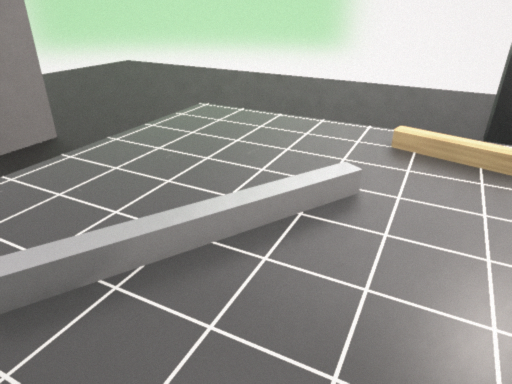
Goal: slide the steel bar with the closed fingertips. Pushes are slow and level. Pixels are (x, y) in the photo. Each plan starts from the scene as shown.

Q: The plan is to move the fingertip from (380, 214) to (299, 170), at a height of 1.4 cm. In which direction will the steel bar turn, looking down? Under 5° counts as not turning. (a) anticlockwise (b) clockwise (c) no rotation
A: a

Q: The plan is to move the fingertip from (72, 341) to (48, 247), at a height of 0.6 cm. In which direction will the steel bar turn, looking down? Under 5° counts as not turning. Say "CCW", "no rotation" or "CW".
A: CW

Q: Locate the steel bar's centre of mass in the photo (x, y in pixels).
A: (214, 219)

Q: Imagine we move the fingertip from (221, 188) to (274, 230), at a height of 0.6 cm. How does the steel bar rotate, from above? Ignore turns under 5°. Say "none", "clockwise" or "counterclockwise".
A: clockwise

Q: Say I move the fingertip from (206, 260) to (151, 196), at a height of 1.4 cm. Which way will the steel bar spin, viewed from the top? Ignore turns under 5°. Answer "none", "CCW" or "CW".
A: CW

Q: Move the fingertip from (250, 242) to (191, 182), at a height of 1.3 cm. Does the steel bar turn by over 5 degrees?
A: Yes

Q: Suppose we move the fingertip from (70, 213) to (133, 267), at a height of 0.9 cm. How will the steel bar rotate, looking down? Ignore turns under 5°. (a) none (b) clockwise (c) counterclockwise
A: c

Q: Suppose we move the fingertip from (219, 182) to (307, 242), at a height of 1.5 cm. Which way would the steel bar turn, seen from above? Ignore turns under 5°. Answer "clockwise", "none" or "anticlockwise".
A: clockwise

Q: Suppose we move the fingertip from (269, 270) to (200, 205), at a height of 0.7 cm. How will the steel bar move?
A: It slides, and turns counterclockwise by about 20° (seen from above).

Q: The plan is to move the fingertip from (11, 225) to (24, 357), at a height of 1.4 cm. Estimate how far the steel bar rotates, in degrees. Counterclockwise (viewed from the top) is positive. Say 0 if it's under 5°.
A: 28
